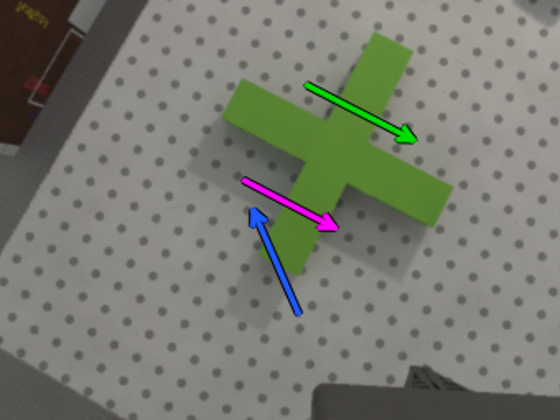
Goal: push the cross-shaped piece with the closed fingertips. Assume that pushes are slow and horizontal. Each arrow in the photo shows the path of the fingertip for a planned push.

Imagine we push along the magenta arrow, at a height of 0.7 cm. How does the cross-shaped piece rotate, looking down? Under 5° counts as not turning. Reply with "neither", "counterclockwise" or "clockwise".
counterclockwise
